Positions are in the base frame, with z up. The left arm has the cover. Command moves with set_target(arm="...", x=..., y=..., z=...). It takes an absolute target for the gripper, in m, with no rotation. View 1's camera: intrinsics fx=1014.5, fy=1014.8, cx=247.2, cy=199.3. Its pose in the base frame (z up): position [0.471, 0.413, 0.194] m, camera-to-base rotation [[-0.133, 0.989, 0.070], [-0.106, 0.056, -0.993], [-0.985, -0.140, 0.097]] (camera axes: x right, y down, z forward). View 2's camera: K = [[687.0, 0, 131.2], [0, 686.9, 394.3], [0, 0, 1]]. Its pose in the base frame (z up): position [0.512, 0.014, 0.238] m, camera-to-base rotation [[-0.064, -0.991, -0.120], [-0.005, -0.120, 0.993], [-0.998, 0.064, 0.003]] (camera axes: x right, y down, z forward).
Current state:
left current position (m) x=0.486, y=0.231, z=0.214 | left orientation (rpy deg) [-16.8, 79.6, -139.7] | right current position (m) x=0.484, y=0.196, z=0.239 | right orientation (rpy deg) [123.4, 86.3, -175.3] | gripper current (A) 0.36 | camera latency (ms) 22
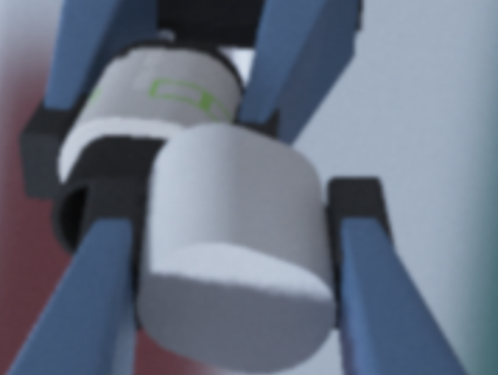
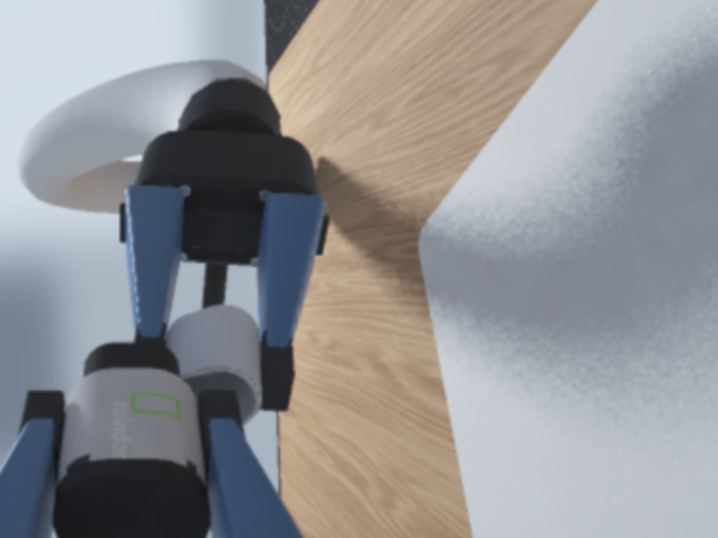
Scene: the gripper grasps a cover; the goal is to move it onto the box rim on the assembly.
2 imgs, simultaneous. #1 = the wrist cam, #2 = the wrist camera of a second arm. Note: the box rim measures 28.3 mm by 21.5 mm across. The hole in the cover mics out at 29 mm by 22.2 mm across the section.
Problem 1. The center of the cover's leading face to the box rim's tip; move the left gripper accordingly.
set_target(arm="left", x=0.498, y=0.222, z=0.237)
